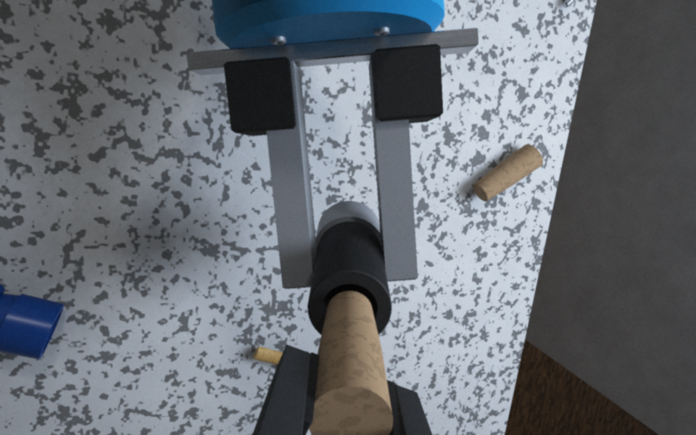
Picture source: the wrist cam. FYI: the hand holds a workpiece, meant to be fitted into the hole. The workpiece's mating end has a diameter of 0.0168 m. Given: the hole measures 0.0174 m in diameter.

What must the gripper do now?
It's lined up and straight, so push it straight in.

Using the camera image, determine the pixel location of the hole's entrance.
[349, 309]

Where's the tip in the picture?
[349, 311]

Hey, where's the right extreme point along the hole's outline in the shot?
[377, 309]

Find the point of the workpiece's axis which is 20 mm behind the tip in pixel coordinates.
[349, 350]

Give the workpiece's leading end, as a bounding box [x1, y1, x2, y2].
[327, 291, 372, 330]

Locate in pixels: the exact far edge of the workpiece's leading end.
[349, 330]

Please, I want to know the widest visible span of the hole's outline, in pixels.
56

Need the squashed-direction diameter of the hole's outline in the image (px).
50

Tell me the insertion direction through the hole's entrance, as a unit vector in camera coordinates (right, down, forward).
[0.00, -0.31, 0.95]

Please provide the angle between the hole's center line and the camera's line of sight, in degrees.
30

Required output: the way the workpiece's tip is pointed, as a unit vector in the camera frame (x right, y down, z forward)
[0.00, -0.31, 0.95]

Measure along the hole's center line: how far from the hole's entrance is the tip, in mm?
1.2 mm

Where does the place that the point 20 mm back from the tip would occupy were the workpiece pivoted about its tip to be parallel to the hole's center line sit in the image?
[349, 350]

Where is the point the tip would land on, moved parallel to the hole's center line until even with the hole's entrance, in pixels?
[349, 309]
